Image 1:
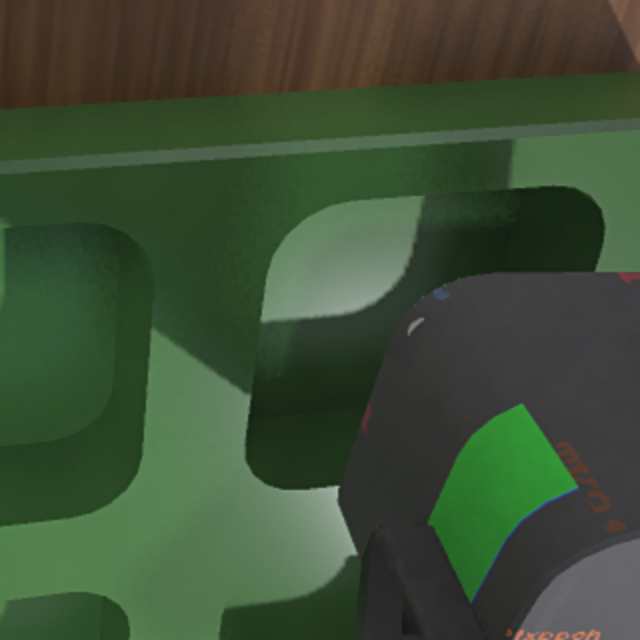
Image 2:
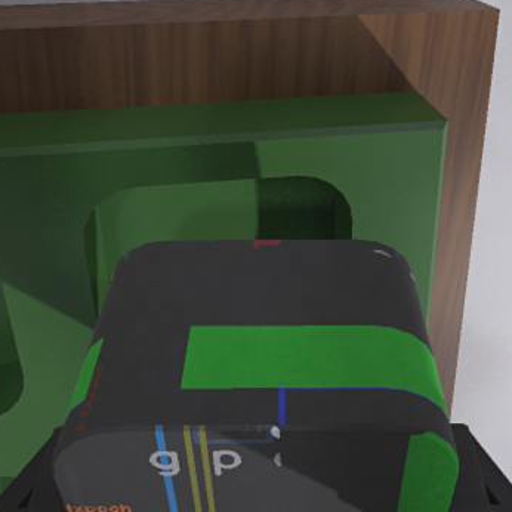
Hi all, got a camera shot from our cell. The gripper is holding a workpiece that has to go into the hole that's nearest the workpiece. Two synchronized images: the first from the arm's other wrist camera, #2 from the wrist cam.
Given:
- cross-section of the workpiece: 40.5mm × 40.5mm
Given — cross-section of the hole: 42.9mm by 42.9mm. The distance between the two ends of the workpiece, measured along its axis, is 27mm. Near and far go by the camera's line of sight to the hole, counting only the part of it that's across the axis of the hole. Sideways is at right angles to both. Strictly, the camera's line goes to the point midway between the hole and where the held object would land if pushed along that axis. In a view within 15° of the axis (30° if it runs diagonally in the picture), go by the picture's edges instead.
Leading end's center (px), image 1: (548, 413)
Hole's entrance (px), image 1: (419, 348)
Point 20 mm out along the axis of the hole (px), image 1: (534, 464)
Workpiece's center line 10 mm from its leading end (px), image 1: (605, 494)
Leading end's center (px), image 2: (265, 344)
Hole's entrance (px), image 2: (225, 296)
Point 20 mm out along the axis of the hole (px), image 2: (232, 382)
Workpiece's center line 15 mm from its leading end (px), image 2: (262, 439)
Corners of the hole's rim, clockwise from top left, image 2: (74, 191), (354, 171), (347, 380), (111, 407)
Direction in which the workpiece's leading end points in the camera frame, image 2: [-0.01, -0.54, 0.84]
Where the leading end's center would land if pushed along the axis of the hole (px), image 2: (256, 284)
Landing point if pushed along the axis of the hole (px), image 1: (461, 332)

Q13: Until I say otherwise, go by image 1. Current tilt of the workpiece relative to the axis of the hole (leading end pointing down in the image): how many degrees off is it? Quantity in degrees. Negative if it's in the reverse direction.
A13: -12

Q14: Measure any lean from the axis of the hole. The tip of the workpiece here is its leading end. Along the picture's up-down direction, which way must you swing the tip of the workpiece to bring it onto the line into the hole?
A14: Downward

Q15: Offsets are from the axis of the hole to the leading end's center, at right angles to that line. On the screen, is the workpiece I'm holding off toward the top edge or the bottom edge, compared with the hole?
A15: top

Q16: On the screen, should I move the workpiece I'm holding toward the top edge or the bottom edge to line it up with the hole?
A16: bottom

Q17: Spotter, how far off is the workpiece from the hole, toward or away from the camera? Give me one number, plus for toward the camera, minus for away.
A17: -2.5 mm

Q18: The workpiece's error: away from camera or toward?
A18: Away from the camera.

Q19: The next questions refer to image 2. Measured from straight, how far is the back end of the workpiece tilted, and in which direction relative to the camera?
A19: 9°, away from the camera

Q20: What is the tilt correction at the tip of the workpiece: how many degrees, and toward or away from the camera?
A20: 9° away from the camera
